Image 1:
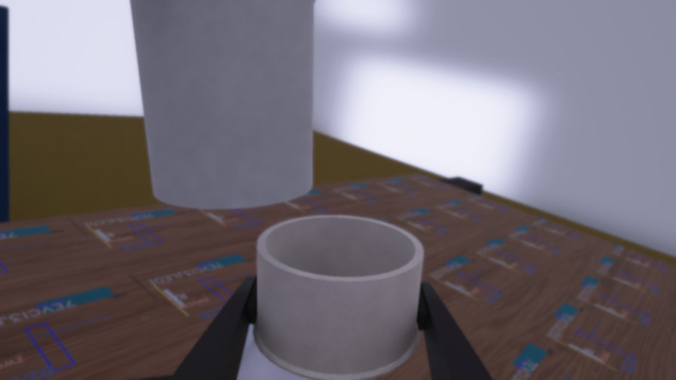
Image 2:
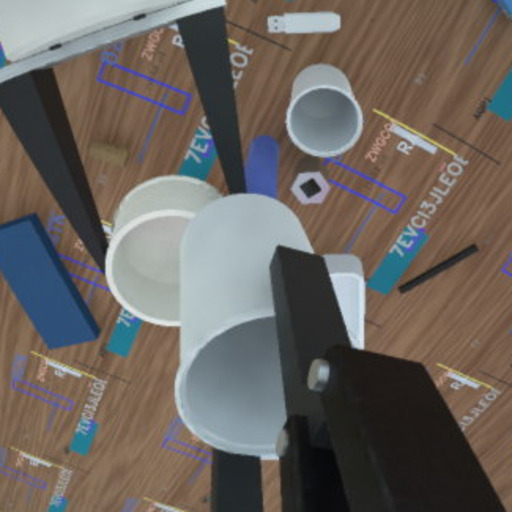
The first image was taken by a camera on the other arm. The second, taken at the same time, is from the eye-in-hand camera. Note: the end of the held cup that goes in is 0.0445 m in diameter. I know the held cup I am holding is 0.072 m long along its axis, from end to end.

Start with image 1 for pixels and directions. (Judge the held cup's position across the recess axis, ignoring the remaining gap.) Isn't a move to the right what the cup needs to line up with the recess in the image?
Yes
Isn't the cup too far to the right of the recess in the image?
No
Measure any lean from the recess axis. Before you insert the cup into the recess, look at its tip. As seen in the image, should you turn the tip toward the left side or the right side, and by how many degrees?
The left side, 2 degrees
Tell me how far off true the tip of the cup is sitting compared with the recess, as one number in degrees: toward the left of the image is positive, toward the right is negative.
-2°
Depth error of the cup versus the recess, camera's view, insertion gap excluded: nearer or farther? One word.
nearer
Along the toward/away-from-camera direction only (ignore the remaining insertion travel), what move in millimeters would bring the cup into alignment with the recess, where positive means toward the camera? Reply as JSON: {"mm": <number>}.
{"mm": -8.6}
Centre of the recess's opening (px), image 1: [340, 242]
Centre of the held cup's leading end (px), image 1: [235, 186]
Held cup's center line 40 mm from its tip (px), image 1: [228, 42]
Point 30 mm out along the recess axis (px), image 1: [345, 153]
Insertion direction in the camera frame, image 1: [-0.05, 0.96, 0.28]
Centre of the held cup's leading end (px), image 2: [243, 251]
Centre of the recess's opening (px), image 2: [172, 271]
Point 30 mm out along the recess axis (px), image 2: [169, 314]
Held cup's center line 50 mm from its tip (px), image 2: [262, 338]
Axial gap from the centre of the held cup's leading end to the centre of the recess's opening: 21.0 mm
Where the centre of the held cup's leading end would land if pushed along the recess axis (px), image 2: [240, 224]
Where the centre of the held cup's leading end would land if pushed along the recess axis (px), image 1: [236, 252]
